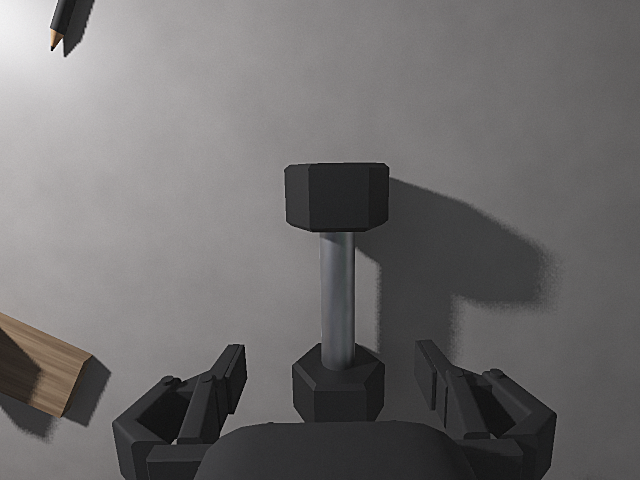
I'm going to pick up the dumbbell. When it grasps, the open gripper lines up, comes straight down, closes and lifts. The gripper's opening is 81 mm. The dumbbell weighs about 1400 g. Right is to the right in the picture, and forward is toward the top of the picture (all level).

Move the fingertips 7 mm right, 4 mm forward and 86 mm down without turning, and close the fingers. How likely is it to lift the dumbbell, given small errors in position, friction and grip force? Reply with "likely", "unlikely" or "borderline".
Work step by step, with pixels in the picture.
Open fingertips: (282, 291) and (393, 288)
Their height above the table: 17 mm
Way in: clear.
The fingers overlap it by 24 mm from their tips.
Width at the pads: 23 mm
Once gripped, the pads press on it head-on.
Weight: about 1400 g
Center of mass: (337, 296), 0 mm horizontally from the middle of where it's gripped
The pads can hold that.
Answer: likely
